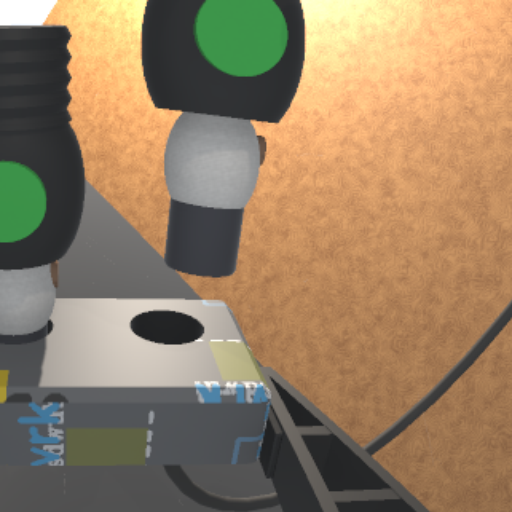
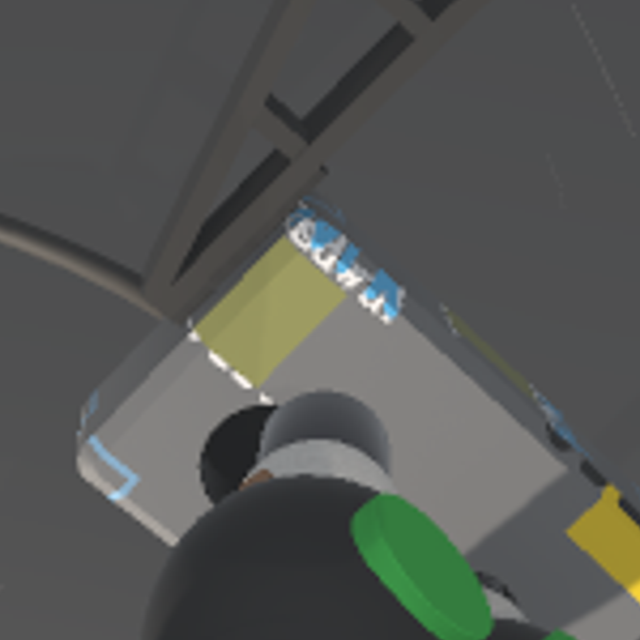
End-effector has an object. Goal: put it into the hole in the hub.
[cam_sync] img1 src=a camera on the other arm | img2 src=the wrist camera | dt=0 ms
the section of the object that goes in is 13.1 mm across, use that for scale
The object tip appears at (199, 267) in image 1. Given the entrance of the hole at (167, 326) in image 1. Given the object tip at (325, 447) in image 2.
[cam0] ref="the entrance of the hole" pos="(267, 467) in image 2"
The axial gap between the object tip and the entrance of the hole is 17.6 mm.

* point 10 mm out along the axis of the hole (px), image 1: (170, 281)
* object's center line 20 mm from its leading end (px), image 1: (212, 157)
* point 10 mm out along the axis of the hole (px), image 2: (273, 504)
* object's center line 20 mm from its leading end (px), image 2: (316, 541)
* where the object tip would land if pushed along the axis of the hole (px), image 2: (311, 384)
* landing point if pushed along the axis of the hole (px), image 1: (191, 352)
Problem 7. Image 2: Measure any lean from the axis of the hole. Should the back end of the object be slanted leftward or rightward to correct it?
It should be slanted rightward.
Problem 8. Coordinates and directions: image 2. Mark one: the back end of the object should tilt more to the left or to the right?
right
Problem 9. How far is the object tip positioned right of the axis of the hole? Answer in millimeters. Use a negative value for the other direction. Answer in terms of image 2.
6
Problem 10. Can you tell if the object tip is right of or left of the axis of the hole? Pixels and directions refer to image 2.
right
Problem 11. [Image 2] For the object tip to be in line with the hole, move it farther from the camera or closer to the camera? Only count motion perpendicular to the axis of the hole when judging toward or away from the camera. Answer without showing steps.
farther
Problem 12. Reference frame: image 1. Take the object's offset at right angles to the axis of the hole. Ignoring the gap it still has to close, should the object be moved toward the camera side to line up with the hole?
No
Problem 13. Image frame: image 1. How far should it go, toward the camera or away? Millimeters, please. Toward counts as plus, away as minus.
-10 mm
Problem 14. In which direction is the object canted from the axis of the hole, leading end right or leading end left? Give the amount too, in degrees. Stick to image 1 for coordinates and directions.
2° left
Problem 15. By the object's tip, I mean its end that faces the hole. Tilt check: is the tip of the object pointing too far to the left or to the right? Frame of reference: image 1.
left
